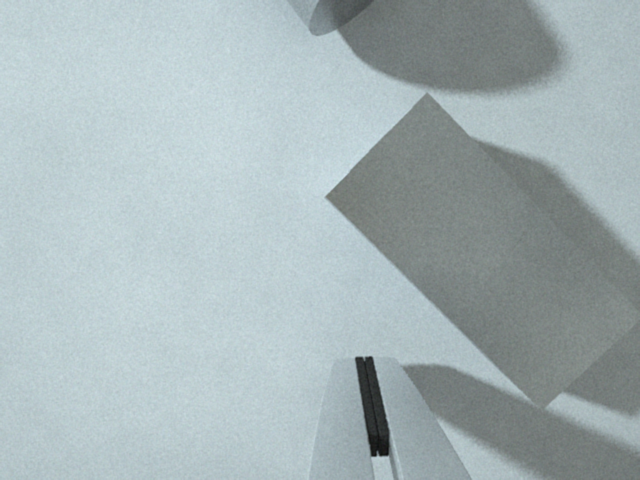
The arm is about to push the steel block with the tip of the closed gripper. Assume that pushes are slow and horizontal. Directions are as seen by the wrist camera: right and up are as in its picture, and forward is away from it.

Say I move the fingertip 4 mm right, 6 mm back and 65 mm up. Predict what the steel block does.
It slides, and turns clockwise by about 35° (seen from above).
